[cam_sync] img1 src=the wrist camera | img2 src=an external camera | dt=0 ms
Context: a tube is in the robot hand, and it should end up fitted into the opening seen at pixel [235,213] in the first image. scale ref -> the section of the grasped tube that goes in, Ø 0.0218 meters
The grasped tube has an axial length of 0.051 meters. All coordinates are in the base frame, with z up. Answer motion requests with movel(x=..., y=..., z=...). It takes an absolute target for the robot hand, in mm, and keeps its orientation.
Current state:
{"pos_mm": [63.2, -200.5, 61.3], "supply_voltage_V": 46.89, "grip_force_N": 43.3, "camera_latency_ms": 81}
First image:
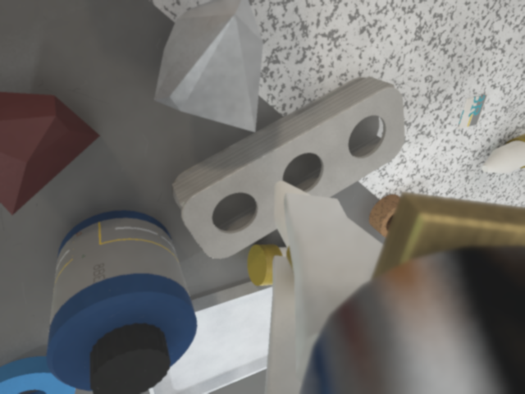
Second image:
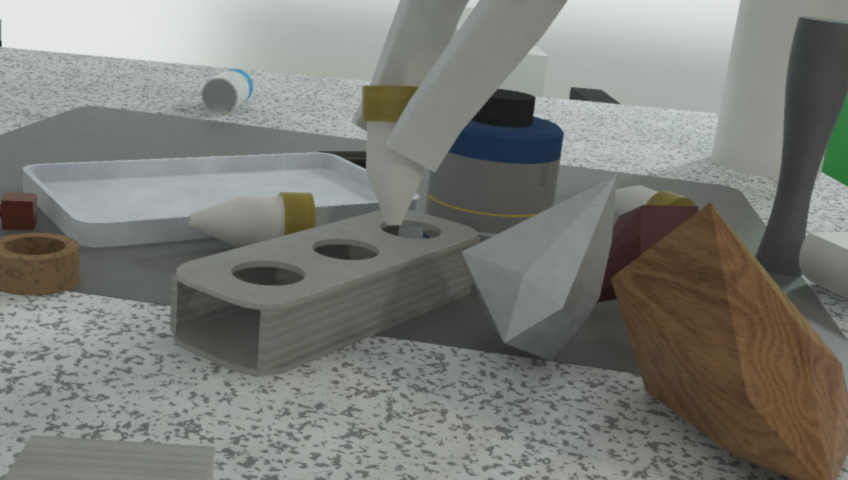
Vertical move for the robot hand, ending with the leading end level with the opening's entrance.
movel(x=63.2, y=-200.5, z=52.5)
